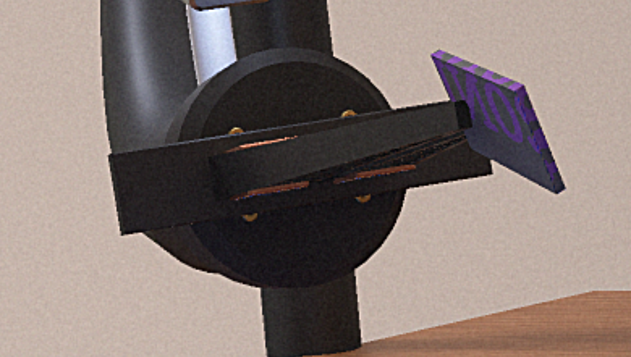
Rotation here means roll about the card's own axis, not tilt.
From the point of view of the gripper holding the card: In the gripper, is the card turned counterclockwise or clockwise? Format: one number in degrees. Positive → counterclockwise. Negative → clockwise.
-25
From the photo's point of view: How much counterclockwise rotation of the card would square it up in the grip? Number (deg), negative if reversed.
-25
